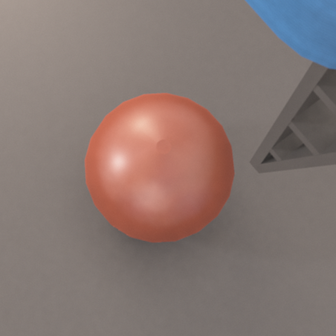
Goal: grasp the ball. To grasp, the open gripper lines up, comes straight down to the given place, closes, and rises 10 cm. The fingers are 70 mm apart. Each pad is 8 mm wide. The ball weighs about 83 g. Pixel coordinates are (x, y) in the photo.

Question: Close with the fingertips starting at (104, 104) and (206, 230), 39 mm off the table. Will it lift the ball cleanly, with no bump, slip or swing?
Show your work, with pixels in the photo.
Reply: Way in: clear.
The fingers overlap it by 26 mm from their tips.
Width at the pads: 61 mm
Once gripped, the pads press on it about 10° from head-on.
Weight: about 83 g
Center of mass: (159, 168), 3 mm horizontally from the middle of where it's gripped
The pads can hold that.
Answer: Yes.
